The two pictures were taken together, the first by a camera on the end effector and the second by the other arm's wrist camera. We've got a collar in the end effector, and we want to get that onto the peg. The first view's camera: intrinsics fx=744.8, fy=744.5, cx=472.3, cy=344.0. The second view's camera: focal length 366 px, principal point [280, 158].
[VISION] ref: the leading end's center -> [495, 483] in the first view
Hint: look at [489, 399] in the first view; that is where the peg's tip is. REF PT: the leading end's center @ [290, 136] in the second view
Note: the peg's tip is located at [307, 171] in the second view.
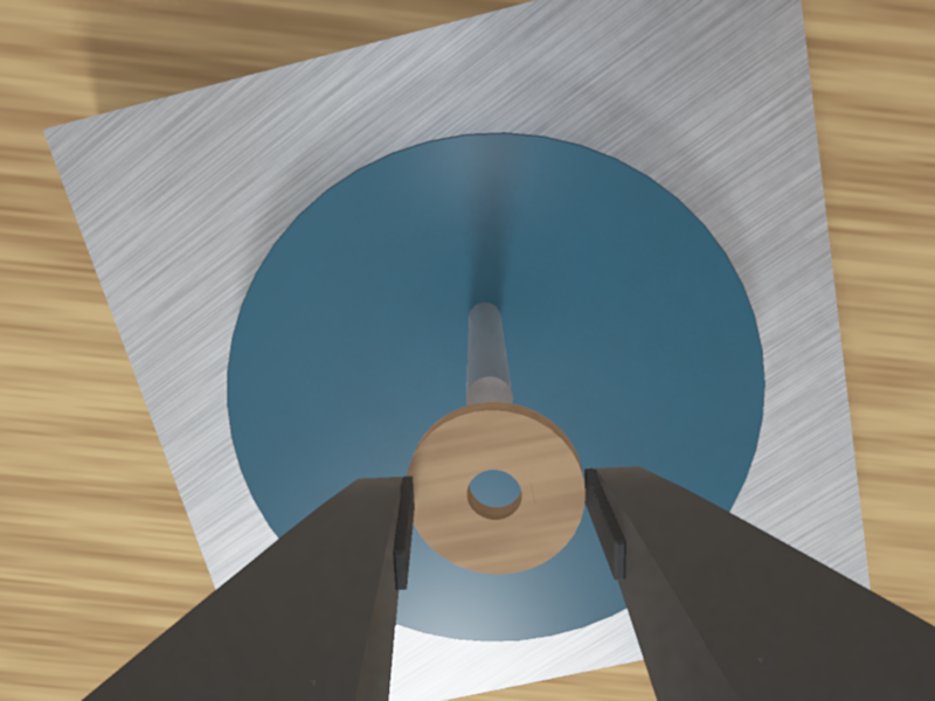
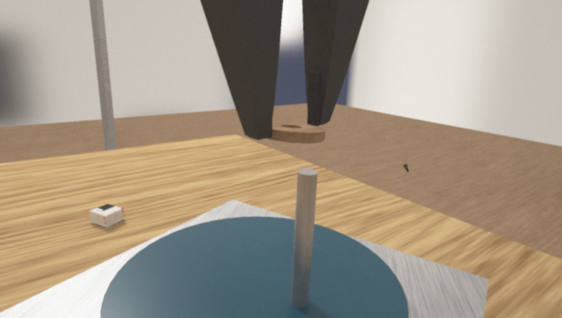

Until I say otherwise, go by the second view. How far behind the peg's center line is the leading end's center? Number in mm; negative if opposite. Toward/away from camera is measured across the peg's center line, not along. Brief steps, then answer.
The second view: leading end at [290, 136], peg at [307, 171]
The first view: leading end at [495, 483], peg at [489, 399]
Let g be the gap along the axis, d the offset away from the second view's camera, and s the offset to the right in the second view
s ≈ -7.5 mm
In the second view it looks 13.5 mm out along the axis: 0.95 g + 0.32 d + 0.01 s = 13.5
In the first view it looks 0.2 mm across the axis (right is positive): -0.78 d - 0.63 s = 0.2
Solving: g = 12.3 mm, d = 5.8 mm
So: 5.8
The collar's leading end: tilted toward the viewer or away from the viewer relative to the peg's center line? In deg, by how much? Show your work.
If it were straight, the collar would be seen about 77° from end-on
It's seen about 80° from end-on
Its rear end leans 80 - 77 = 3° away from the viewer, so its leading end points toward the viewer
So: 3° toward
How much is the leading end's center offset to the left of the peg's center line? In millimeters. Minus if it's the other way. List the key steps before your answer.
Leading end at [290, 136], peg at [307, 171]
Gap along the axis ≈ 12.4 mm
Pushed straight on, it lands at [289, 166]
Its miss has a component of 18.8 px to the left
Scale that way ≈ 2.52 px/mm
Offset = 18.8 / 2.52 = 7.5 mm
So: 7.5
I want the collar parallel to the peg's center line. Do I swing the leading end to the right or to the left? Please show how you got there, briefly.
Leading end at [290, 136]
10 mm back along its center line: [293, 111]
If it were straight, that would be at [291, 111]
The difference has a component of 1.2 px to the right
At about 2.57 px/mm, that's 1.2 / 2.57 = 0.5 mm
Its rear end leans asin(0.5 / 10) = 3° that way, so its leading end points to the left
So: right
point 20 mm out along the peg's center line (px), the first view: [492, 445]
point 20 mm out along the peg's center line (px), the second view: [310, 121]
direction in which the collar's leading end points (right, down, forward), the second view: [-0.09, 0.97, 0.23]
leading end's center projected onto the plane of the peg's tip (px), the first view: [493, 451]
